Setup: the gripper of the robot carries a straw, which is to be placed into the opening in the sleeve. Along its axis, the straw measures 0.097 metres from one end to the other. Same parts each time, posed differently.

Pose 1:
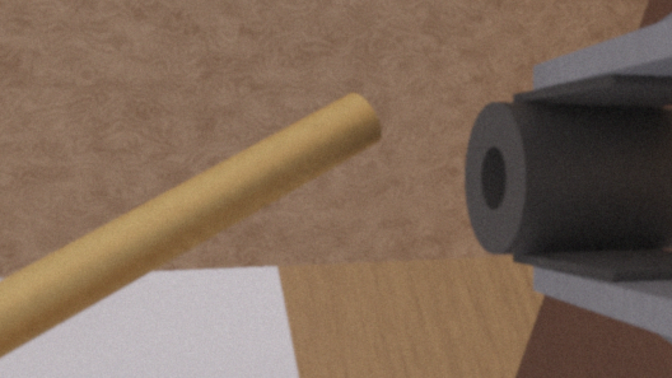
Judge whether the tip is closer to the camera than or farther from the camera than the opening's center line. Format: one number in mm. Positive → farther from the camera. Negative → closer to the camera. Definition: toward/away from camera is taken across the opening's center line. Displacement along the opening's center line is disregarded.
0.0
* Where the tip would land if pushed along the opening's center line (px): (494, 121)
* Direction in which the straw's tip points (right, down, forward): [0.69, -0.47, 0.54]

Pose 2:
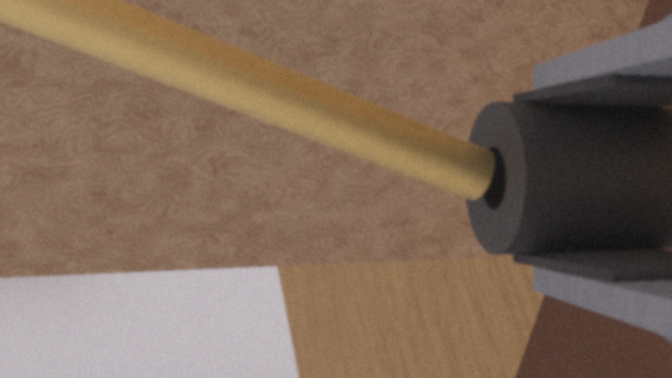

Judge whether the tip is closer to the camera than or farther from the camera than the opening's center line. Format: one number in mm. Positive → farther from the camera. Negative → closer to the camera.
1.4
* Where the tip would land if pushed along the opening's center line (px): (489, 175)
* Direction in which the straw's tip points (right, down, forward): [0.78, 0.33, 0.53]
